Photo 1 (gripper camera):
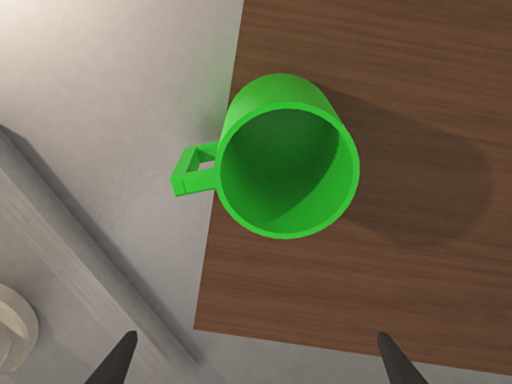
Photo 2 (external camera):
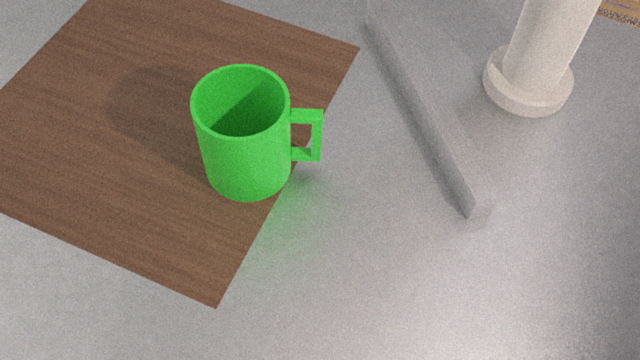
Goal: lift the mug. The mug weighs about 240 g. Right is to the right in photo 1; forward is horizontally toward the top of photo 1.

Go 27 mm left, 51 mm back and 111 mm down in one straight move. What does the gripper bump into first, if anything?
Nothing
